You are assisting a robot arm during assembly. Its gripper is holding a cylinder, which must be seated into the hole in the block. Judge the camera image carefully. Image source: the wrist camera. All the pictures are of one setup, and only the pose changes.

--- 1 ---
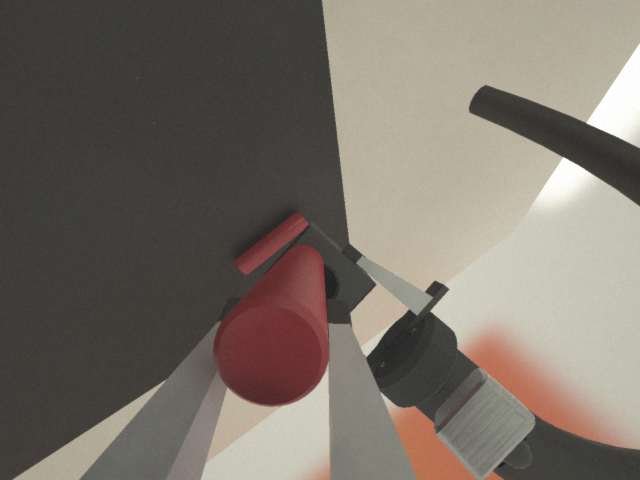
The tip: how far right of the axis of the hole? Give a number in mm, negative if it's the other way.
-10
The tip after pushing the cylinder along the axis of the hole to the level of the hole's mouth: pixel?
[302, 265]

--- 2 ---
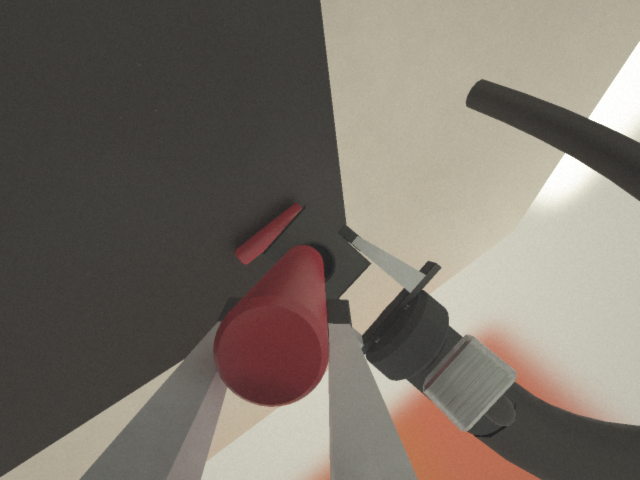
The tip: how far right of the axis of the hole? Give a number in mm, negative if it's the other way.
-7
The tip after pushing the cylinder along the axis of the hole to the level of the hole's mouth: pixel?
[303, 263]

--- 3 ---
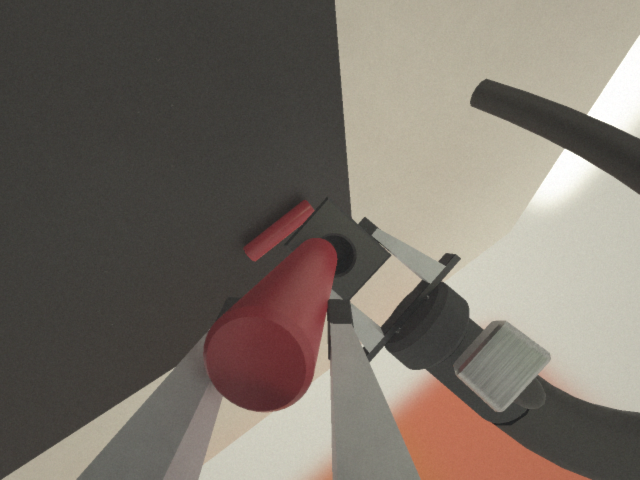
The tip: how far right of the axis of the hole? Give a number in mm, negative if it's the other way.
-14
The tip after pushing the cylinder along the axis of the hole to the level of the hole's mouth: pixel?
[316, 255]

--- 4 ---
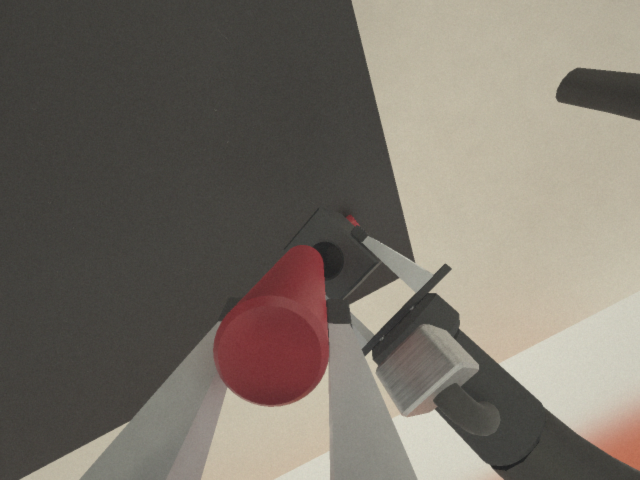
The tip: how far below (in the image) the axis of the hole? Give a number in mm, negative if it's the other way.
0
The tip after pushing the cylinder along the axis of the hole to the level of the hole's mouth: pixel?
[318, 261]

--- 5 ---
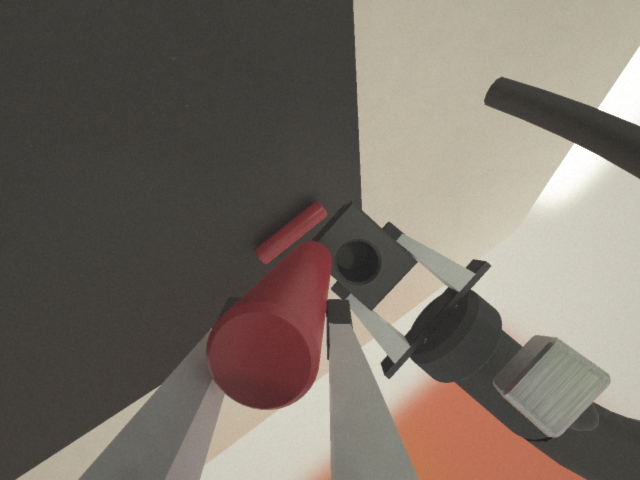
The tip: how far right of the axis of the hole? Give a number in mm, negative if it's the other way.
-35
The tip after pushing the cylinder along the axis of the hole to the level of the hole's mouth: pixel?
[311, 260]

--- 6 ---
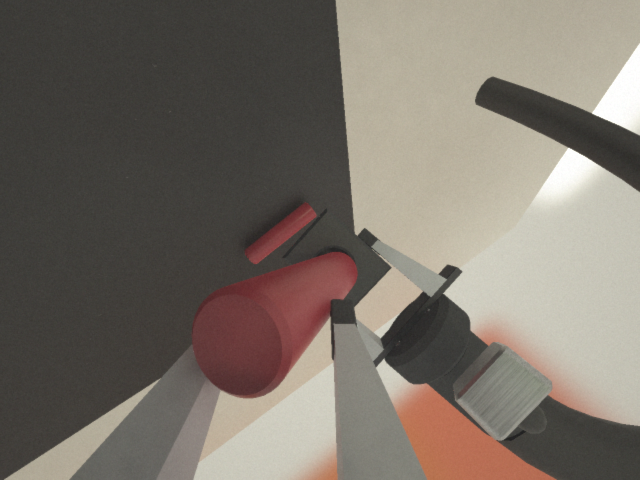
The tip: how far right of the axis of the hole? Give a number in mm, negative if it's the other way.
2
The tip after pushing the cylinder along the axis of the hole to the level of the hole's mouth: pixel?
[336, 269]
